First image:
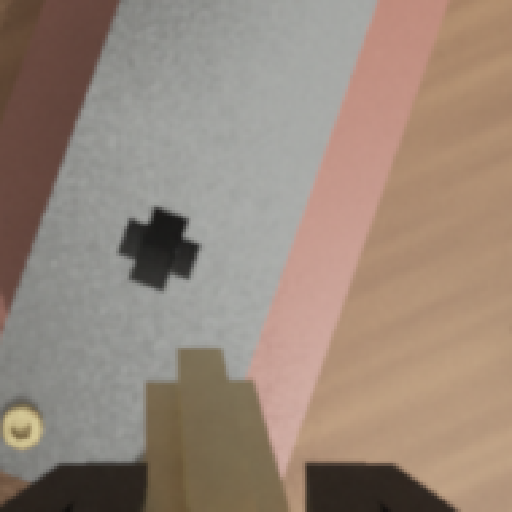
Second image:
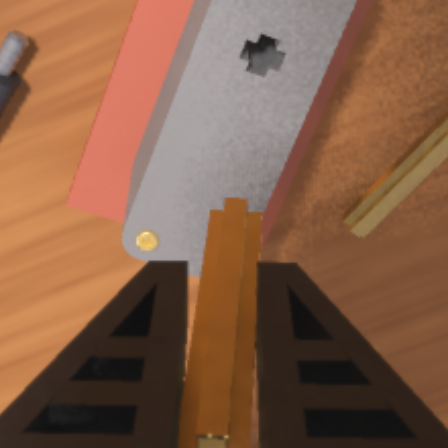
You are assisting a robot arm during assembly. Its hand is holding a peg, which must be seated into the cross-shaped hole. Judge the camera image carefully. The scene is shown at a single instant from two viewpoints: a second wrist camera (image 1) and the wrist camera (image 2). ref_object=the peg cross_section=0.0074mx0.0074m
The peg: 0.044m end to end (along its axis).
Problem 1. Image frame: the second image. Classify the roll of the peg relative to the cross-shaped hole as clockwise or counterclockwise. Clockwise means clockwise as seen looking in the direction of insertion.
Counterclockwise

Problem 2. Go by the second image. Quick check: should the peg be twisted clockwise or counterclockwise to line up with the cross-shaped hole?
clockwise

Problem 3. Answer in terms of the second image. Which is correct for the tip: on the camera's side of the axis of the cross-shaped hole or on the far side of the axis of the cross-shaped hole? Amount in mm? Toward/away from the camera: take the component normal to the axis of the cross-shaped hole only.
Far side, 2 mm

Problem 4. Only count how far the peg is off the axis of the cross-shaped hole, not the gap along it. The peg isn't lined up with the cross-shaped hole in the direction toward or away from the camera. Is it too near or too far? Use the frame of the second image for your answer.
Too far

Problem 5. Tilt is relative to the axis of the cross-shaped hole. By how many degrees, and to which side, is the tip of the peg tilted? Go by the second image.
5.1° to the right

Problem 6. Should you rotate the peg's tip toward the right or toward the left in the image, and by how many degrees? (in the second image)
Toward the left, 5.1°

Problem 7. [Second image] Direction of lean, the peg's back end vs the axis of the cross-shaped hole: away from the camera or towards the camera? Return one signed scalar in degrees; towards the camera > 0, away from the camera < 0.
-1.6

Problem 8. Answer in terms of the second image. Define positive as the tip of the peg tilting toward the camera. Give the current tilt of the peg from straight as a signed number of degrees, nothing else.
1.6

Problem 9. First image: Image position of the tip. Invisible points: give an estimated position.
(198, 402)

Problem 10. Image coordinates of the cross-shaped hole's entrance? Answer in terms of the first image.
(159, 248)

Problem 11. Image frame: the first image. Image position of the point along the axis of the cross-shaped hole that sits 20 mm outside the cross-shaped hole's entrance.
(143, 298)

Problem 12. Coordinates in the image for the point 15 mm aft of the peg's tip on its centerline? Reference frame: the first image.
(209, 484)

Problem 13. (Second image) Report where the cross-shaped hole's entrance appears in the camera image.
(262, 55)

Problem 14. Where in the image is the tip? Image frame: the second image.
(236, 219)

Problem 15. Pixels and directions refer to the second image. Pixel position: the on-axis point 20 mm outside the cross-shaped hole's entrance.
(269, 96)

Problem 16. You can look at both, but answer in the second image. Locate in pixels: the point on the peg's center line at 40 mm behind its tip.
(214, 432)

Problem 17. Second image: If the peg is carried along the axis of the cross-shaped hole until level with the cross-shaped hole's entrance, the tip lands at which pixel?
(227, 69)

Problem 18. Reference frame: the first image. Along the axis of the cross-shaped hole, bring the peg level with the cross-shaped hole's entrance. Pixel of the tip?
(222, 222)

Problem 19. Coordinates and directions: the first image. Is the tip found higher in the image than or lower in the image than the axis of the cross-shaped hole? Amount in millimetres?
Higher, 3 mm

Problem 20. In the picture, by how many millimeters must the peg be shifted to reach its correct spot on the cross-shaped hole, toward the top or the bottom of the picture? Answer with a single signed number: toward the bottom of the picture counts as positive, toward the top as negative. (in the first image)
+3 mm
